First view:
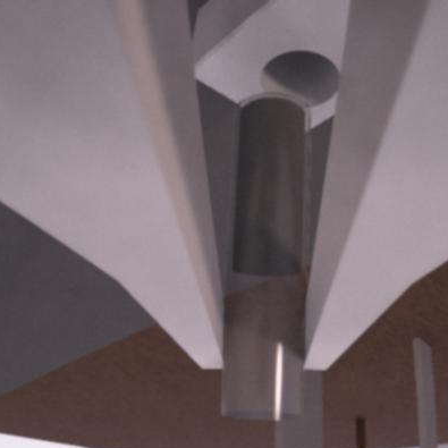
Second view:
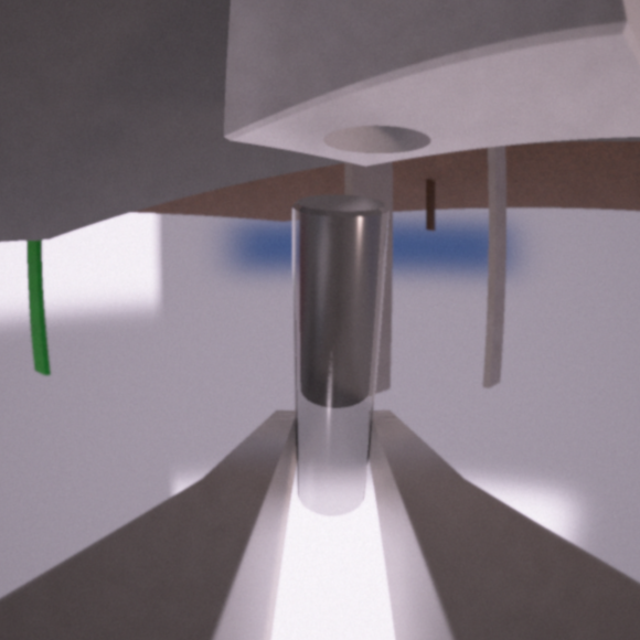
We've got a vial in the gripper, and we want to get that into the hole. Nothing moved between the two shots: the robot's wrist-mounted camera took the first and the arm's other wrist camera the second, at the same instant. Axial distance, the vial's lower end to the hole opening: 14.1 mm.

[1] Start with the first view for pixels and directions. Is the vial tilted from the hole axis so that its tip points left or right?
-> Right
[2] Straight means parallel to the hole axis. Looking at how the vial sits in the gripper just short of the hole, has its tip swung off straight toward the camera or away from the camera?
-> Its tip has swung 19° toward the camera.
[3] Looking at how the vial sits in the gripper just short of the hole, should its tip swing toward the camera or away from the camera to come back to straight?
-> Its tip should swing 19° away from the camera.
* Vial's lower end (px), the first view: [273, 108]
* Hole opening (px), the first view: [300, 80]
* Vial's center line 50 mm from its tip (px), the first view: [266, 280]
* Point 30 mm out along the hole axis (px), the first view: [303, 149]
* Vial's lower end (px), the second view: [340, 202]
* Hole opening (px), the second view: [377, 140]
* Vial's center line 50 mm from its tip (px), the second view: [334, 396]
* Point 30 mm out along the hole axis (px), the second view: [377, 275]
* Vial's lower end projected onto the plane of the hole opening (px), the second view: [340, 140]
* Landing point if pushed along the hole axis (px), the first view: [273, 79]
